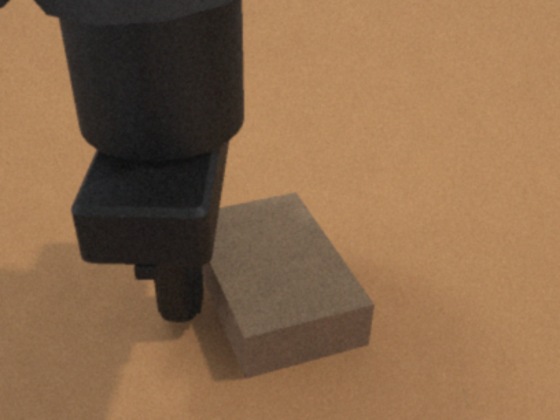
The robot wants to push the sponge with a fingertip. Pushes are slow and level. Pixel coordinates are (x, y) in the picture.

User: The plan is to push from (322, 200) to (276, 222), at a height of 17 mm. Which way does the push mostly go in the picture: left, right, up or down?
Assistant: left

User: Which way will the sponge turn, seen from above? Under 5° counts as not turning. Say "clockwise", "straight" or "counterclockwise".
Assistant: counterclockwise
